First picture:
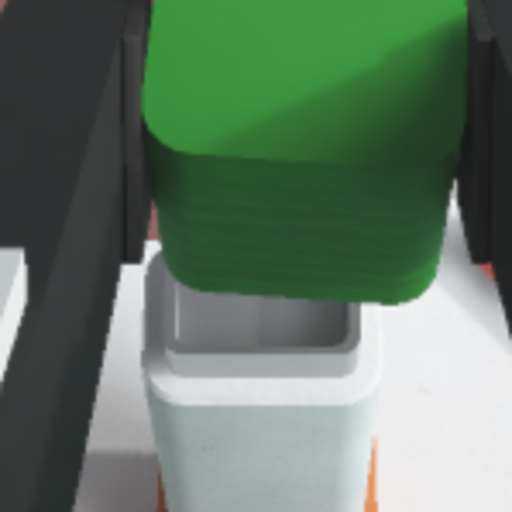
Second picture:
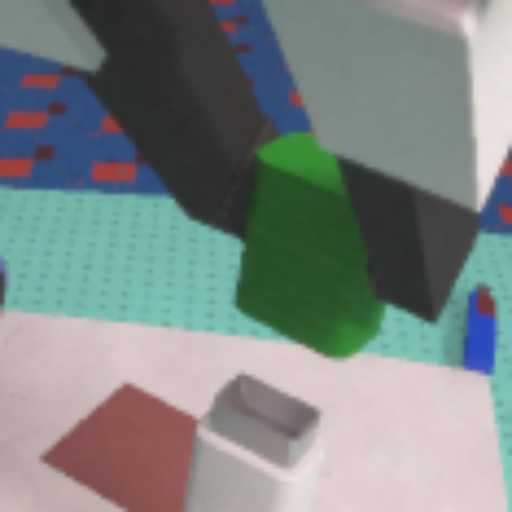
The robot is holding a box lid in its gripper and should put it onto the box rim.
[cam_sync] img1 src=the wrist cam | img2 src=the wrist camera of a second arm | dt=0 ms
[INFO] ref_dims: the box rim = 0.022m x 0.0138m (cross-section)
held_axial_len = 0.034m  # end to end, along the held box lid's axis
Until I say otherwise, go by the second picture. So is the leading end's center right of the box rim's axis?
yes

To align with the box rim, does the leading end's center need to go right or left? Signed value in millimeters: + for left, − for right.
+4

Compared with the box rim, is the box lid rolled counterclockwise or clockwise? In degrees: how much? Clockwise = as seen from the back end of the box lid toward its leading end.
clockwise, 4.3°

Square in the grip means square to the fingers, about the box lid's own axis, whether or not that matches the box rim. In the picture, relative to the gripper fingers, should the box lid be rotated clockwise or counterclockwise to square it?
It should be rotated counterclockwise.

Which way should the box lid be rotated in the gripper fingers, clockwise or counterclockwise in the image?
Counterclockwise

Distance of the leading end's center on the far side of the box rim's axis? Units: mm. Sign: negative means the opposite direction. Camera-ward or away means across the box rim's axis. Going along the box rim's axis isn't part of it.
-2

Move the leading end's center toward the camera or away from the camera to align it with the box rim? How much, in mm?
away, 2 mm

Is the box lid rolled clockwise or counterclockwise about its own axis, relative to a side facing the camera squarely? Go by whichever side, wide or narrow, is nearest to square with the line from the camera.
clockwise
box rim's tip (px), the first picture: [261, 292]
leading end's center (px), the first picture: [303, 205]
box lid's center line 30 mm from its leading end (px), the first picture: [306, 74]
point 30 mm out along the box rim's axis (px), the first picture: [259, 187]
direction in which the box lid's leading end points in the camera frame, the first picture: [0.00, 0.58, 0.82]
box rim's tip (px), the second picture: [268, 406]
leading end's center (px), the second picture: [306, 316]
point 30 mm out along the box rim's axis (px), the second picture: [291, 292]
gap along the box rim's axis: 26 mm
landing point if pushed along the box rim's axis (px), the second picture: [284, 415]
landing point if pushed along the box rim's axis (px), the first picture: [301, 296]
